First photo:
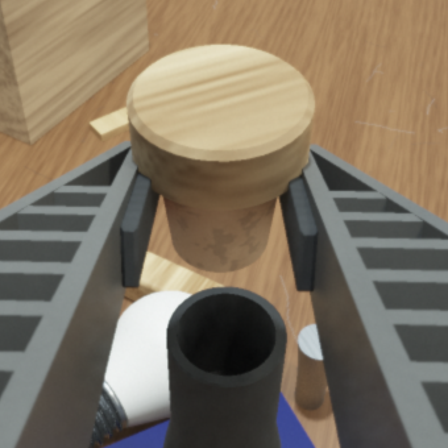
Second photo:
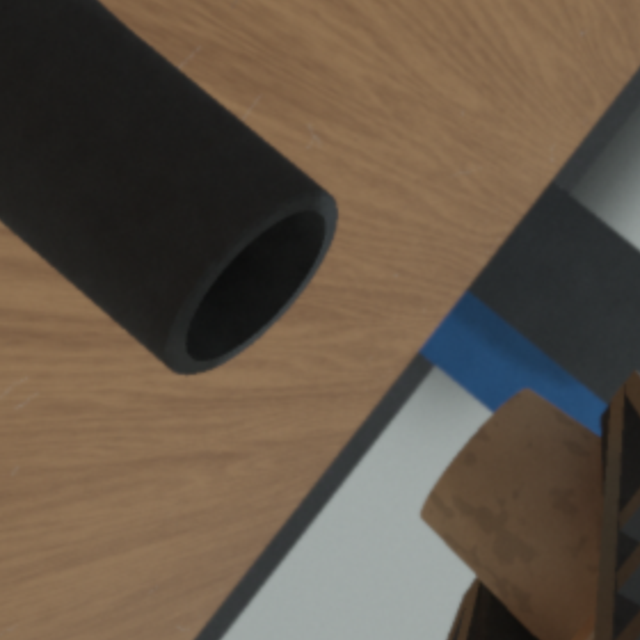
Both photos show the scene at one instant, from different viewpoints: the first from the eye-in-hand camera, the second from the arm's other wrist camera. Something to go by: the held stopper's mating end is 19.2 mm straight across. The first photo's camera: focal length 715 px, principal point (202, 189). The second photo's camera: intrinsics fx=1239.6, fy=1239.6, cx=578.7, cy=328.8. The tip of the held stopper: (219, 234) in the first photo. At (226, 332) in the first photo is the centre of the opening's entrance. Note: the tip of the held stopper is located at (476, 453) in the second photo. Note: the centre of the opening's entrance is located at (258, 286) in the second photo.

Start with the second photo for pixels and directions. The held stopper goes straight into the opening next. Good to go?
No. Shift the held stopper 1.3 mm toward the bottom of the picture and 1.2 mm away from the viewer. Then guide it straight in.
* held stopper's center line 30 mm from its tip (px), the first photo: (220, 93)
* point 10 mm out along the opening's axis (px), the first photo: (227, 301)
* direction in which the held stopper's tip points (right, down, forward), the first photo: [0.01, 0.72, 0.70]
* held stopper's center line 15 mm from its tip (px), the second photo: (592, 551)
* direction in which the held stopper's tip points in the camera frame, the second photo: [-0.77, -0.62, 0.16]
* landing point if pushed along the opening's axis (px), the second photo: (264, 274)
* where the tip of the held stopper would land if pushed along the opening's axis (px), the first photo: (217, 334)
